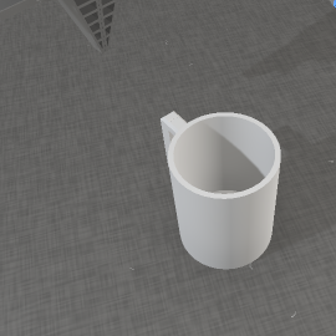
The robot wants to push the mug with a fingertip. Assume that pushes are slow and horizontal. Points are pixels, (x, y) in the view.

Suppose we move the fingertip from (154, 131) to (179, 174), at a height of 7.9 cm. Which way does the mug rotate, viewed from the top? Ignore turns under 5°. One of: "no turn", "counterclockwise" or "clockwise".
counterclockwise

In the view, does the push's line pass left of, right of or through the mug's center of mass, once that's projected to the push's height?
Left of it

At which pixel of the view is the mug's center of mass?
(219, 192)

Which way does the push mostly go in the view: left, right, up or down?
down
